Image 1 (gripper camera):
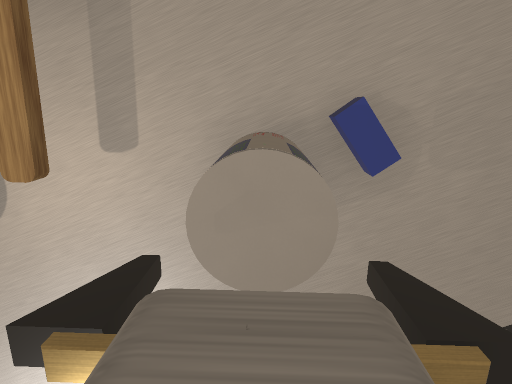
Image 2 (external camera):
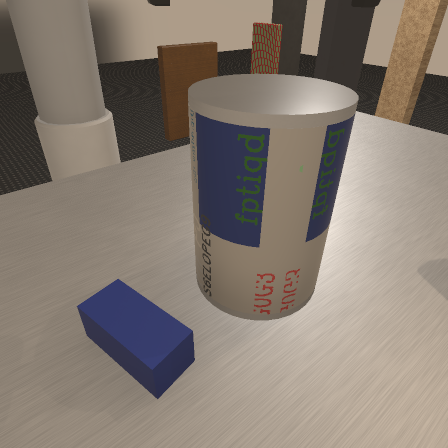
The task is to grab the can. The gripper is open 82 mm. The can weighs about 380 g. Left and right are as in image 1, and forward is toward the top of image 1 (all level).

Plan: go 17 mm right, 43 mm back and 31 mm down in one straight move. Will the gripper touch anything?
No.
